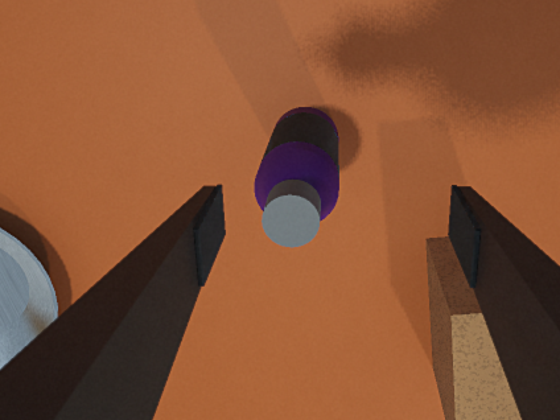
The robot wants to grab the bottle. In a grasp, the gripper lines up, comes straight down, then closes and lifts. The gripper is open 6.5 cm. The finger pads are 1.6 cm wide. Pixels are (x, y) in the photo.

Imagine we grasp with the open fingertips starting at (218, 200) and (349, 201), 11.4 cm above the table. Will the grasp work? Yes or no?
Yes
